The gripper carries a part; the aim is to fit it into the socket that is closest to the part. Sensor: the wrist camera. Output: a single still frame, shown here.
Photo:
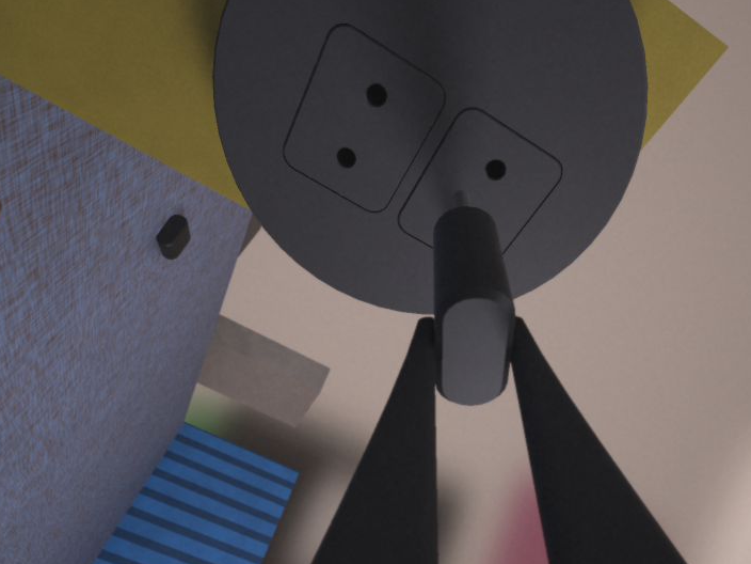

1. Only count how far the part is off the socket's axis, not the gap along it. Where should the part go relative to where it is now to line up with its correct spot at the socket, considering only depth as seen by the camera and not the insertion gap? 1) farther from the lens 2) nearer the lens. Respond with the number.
2
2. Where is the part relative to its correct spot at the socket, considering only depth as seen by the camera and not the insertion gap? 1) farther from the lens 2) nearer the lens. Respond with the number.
1
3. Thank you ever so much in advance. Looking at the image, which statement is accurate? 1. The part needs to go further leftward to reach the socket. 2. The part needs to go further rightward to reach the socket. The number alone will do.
2
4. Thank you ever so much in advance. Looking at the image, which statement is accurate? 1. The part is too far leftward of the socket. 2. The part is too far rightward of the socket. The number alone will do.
1
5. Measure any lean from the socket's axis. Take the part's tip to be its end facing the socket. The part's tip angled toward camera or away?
toward
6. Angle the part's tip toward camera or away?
away
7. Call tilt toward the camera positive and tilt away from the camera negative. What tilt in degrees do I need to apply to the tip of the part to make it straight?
-3.7°
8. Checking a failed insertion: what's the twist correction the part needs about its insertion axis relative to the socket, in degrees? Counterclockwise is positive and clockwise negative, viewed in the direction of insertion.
-30.6°
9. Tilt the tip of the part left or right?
Right
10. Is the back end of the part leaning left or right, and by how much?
Right, 6.3°
